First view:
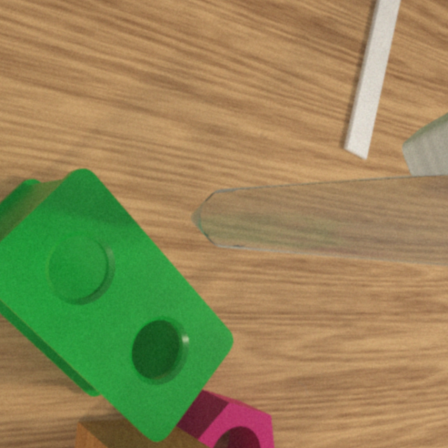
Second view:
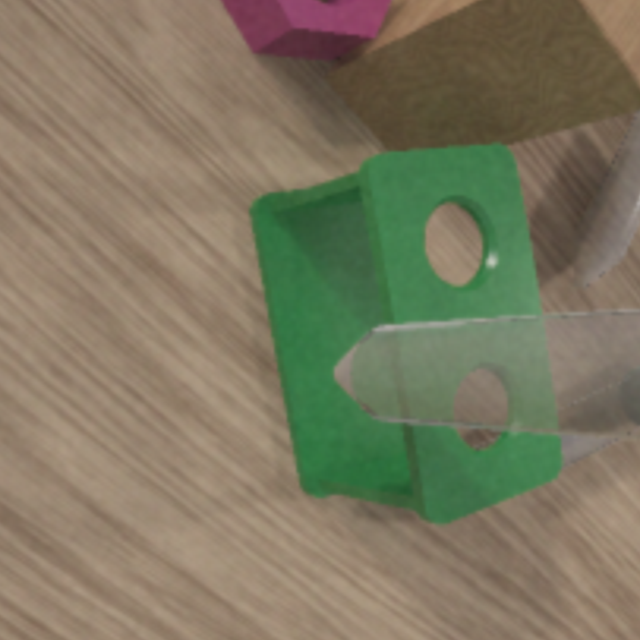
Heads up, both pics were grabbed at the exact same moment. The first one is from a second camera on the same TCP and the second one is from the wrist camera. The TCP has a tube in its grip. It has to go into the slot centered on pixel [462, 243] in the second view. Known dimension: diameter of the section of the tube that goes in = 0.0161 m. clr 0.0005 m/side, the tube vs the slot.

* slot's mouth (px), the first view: [160, 350]
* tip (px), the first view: [196, 218]
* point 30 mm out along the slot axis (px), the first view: [222, 376]
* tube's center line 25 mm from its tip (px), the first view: [249, 218]
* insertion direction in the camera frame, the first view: [-0.52, 0.01, 0.85]
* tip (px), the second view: [343, 373]
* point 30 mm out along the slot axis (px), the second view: [571, 224]
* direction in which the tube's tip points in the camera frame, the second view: [-0.51, 0.00, 0.86]
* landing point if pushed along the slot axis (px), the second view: [338, 373]
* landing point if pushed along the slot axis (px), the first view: [193, 218]
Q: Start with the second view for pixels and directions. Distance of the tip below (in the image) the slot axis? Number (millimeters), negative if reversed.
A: 22.2
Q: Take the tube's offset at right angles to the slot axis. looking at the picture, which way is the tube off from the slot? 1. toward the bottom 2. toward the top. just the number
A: 1
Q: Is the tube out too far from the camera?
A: No
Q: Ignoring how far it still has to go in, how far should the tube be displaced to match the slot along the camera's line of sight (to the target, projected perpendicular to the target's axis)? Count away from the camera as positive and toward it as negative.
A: +32.7 mm
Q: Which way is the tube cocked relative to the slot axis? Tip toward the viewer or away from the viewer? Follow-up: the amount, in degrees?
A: 0 degrees
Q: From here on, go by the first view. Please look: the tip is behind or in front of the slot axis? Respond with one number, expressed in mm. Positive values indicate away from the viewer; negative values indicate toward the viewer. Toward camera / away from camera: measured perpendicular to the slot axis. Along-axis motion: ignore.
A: 2.6
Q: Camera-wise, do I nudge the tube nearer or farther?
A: nearer
